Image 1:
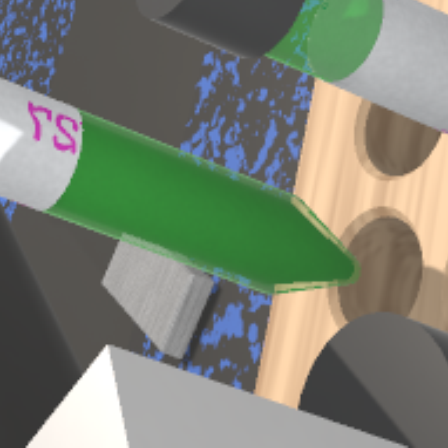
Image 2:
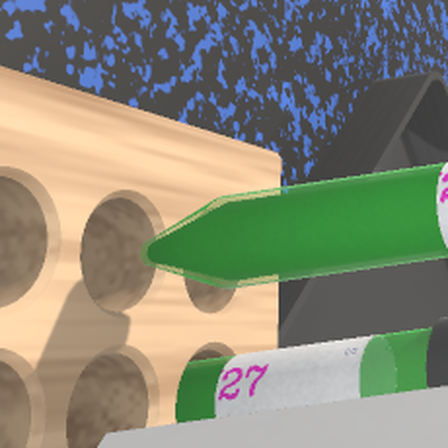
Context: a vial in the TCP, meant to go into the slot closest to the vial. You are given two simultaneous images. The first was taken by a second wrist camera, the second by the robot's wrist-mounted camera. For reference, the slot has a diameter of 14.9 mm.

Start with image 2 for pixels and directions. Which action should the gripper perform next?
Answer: It's lined up and straight, so guide it straight in.
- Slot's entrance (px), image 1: (372,273)
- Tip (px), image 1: (352,271)
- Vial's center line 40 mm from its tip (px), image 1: (68,163)
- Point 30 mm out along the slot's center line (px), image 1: (167,194)
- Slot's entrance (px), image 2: (127,252)
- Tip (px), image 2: (147,253)
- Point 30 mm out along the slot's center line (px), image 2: (344,221)
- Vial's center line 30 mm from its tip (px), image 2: (367,221)
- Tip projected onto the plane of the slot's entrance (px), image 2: (122,257)
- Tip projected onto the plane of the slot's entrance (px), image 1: (375,280)

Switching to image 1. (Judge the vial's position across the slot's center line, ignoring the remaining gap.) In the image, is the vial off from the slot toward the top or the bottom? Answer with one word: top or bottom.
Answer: bottom
